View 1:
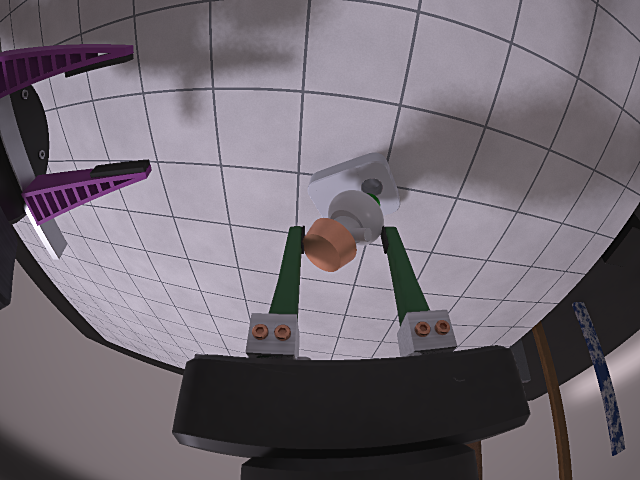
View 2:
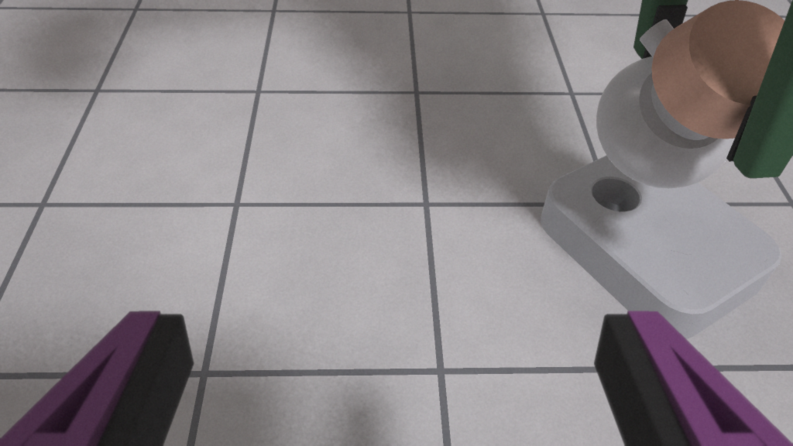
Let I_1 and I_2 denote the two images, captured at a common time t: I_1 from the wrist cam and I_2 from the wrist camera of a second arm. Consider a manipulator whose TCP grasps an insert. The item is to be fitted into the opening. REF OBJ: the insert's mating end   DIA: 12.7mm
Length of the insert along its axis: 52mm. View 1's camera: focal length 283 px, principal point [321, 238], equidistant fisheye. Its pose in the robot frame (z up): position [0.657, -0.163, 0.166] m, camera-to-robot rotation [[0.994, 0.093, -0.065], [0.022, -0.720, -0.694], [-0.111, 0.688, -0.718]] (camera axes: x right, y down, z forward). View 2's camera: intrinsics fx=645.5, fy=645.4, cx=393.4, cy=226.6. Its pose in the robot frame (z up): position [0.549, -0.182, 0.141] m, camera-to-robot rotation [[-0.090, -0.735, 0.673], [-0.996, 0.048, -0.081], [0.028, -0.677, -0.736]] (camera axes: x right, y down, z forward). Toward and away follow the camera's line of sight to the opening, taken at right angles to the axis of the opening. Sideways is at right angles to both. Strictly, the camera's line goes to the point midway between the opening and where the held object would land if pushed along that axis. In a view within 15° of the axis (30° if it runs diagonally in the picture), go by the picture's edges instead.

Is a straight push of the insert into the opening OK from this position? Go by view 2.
Not yet. Tilt the insert's back end 14 deg to the left and 25 deg further from the camera, pivoting on its tip. Shift the insert 1.5 mm further from the camera. Then push it straight in.
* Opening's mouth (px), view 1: [372, 187]
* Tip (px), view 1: [371, 202]
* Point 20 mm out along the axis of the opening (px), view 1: [373, 206]
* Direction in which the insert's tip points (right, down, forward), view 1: [0.57, -0.55, 0.61]
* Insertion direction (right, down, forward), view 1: [0.11, -0.69, 0.72]
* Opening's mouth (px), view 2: [616, 193]
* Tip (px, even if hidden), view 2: [632, 150]
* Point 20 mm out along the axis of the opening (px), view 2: [637, 139]
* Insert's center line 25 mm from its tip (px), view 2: [677, 111]
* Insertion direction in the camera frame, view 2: [-0.03, 0.68, 0.74]
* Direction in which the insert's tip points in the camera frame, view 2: [-0.05, 0.24, 0.97]
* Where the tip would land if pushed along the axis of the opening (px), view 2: [614, 196]
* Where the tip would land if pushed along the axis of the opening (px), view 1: [370, 186]
